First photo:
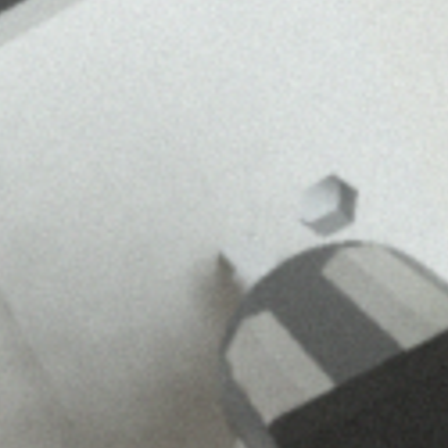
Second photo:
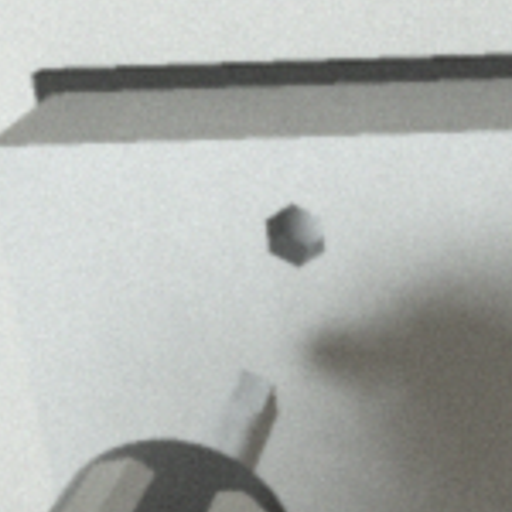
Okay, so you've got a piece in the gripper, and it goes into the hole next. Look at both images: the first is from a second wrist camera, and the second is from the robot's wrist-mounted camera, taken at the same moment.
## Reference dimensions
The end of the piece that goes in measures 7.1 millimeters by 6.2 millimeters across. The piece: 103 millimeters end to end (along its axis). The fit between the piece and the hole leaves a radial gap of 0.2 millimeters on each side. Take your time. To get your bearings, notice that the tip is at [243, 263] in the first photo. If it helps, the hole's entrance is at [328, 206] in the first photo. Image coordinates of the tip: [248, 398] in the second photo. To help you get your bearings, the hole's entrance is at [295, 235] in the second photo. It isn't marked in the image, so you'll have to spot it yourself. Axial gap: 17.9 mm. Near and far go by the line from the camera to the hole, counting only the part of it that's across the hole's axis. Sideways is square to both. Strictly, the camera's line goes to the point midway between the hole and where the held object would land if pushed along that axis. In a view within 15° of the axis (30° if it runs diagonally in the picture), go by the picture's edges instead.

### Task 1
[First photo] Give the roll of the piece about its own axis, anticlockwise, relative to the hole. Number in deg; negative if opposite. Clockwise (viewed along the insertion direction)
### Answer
2
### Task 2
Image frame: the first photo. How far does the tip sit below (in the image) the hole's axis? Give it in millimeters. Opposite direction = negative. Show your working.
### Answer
Tip at [243, 263], hole at [328, 206]
Gap along the axis ≈ 17.9 mm
Pushed straight in, it lands at [217, 227]
Its miss has a component of 20.2 px toward the bottom of the picture
Scale that way ≈ 8.44 px/mm
Offset = 20.2 / 8.44 = 2.4 mm
=> 2.4
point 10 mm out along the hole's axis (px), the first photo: [348, 224]
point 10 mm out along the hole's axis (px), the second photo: [283, 262]
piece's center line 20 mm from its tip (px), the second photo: [215, 469]
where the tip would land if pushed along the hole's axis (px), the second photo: [272, 341]
